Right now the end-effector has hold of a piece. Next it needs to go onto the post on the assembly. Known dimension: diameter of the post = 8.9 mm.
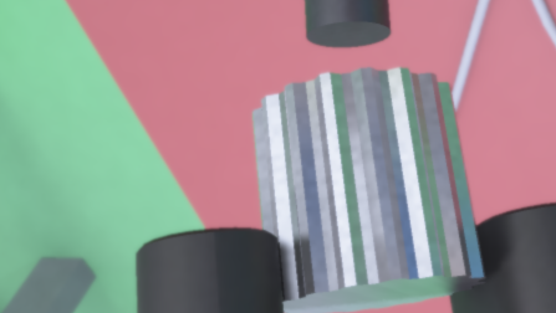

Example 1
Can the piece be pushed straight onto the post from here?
Not yet. Tilt the piece's back end 4° left and 7° farther from the camera, pivoting on its leading end. Then guide it straight on.

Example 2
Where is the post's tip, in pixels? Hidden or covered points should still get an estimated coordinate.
(348, 35)

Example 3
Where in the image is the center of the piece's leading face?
(353, 107)

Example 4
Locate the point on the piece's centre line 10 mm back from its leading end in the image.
(366, 202)

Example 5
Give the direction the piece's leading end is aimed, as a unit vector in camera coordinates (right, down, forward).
[-0.14, -0.93, 0.36]

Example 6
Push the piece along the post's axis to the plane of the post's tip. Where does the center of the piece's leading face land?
(349, 35)

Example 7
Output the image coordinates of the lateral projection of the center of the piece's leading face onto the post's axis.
(352, 107)
